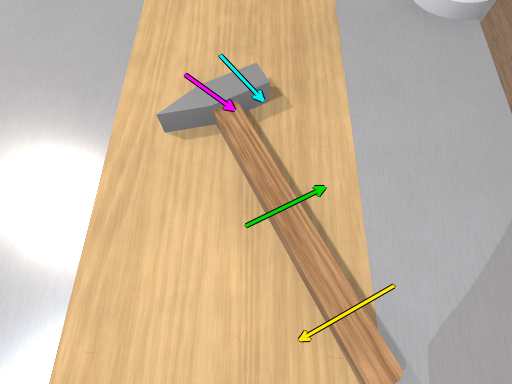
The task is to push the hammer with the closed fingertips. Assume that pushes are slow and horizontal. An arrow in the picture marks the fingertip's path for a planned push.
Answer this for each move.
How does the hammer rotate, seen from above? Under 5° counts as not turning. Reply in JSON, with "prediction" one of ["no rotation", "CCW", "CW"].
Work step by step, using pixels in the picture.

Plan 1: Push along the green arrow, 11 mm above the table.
Center of mass: (231, 112)
Path: (246, 225) to (323, 187)
Looking along the push, its line passes 94 mm right of the center of mass.
Pushing on the right turns it counterclockwise.
Answer: {"prediction": "CCW"}
